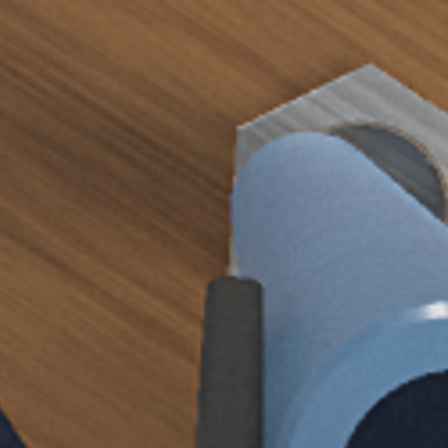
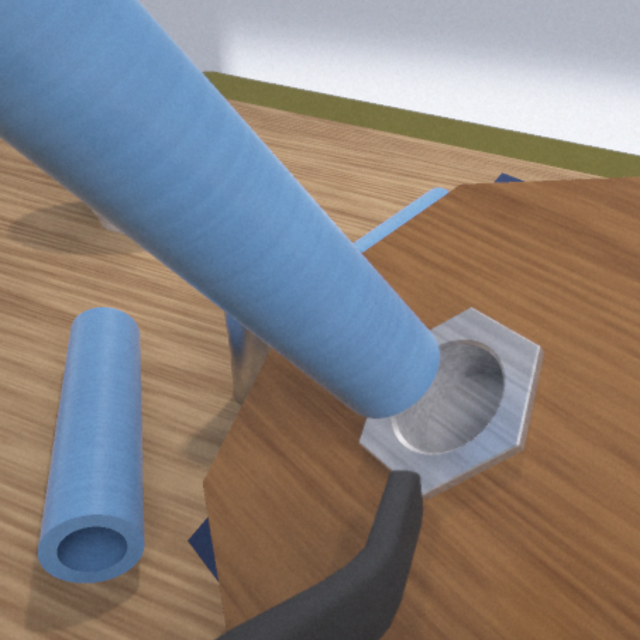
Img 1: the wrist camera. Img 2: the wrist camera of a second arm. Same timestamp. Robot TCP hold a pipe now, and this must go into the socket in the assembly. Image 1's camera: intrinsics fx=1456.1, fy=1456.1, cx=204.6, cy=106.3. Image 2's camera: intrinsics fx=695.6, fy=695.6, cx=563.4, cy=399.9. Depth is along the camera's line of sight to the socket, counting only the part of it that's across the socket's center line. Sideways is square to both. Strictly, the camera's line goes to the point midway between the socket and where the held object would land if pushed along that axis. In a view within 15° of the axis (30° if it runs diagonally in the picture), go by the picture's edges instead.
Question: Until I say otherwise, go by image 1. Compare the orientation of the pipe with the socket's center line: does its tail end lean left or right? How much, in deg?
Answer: Right, 3.5°

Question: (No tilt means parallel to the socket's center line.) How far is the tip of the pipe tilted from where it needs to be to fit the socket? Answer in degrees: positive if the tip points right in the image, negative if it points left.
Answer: -3.5°

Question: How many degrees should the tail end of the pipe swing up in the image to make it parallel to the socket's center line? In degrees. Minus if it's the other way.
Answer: +0.5

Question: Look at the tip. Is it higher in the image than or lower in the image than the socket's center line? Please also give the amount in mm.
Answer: Higher, 1.6 mm

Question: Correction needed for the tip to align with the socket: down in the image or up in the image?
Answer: Down
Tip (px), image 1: (308, 209)
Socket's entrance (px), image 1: (360, 211)
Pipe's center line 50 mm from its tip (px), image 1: (337, 264)
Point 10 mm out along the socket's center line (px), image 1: (363, 219)
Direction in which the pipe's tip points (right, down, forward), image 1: [0.00, -0.06, 1.00]
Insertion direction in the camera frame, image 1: [0.06, -0.05, 1.00]
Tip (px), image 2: (390, 369)
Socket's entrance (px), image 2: (446, 395)
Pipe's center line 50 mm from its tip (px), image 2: (229, 218)
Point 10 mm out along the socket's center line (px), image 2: (423, 373)
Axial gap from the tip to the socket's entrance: 10.7 mm
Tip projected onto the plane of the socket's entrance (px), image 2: (416, 391)
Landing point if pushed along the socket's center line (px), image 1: (307, 201)
